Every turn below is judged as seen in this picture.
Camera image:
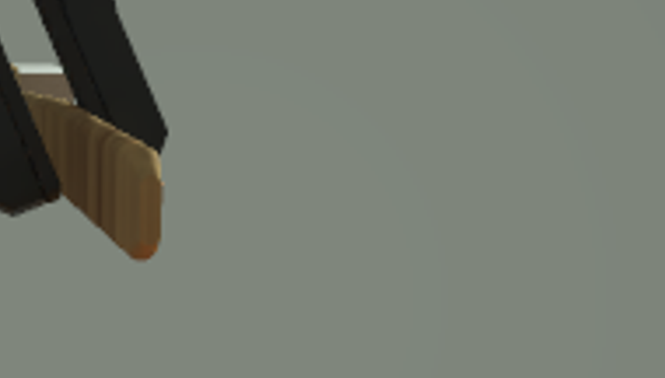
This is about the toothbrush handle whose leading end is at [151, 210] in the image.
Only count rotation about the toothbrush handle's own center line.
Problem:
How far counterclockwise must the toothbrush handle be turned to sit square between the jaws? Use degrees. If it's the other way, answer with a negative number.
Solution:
21

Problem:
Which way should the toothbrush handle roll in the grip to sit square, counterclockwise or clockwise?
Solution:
counterclockwise
